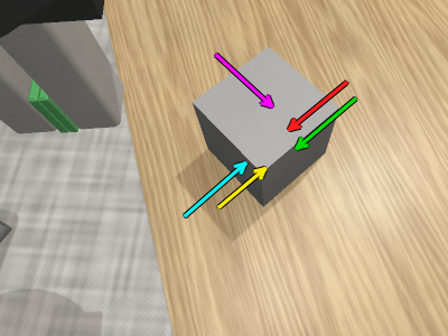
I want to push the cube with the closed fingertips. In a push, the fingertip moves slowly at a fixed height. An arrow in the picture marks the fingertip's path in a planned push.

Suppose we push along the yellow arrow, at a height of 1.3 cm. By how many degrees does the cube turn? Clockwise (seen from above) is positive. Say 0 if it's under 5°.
-35
